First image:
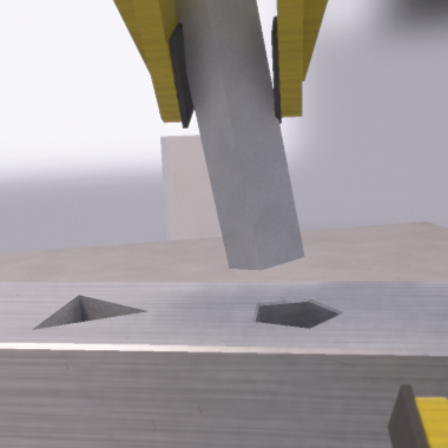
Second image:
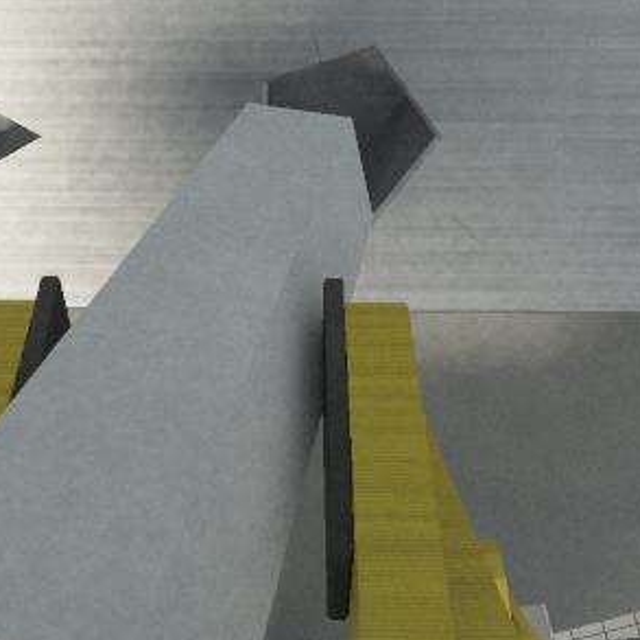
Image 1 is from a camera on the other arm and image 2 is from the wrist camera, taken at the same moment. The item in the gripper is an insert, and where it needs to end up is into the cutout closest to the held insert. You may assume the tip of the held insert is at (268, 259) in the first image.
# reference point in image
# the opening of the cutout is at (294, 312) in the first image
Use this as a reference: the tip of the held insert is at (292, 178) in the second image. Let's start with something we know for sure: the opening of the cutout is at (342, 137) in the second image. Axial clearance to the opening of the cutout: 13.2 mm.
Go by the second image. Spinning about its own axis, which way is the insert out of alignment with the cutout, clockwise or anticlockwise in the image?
It's out clockwise.

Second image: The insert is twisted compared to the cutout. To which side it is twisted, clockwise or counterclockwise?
Clockwise

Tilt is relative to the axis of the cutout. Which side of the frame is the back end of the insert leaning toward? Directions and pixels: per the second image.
Left

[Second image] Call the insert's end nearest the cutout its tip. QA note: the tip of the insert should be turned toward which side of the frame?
Left

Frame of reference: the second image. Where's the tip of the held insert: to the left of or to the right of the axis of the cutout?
Left

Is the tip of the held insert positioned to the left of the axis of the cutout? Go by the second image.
Yes
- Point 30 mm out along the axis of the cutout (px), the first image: (292, 187)
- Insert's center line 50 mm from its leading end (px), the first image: (223, 40)
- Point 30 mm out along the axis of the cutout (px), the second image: (357, 238)
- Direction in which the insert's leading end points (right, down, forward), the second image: [0.20, -0.23, 0.95]
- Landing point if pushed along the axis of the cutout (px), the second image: (292, 140)
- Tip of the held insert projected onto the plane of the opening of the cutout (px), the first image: (269, 312)
